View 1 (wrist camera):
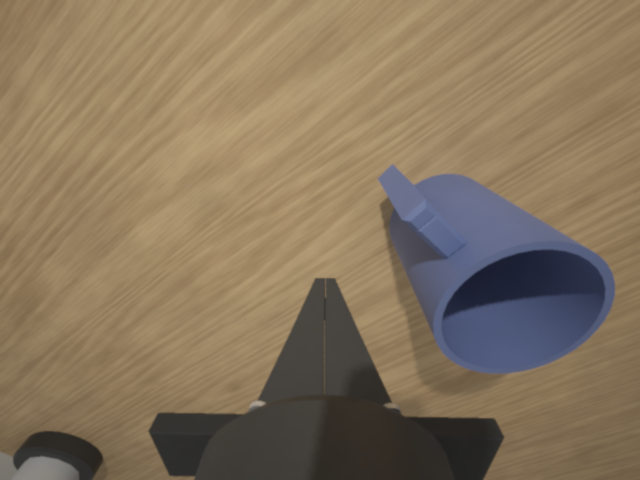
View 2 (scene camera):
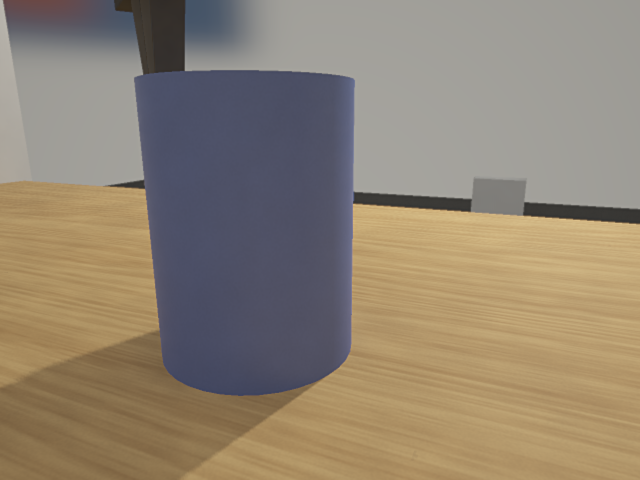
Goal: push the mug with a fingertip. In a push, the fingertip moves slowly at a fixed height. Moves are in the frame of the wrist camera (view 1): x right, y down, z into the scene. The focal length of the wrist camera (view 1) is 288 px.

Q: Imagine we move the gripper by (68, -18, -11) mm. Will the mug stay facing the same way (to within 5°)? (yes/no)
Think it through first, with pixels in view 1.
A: The push goes from (325, 286) to (458, 254).
In view 1, it goes mostly right.
The center of mass is at (458, 246). Projected to the push's height, it's at (473, 264).
The push's line passes above the center of mass.
Pushing right, above the center of mass, turns it clockwise.
Answer: no
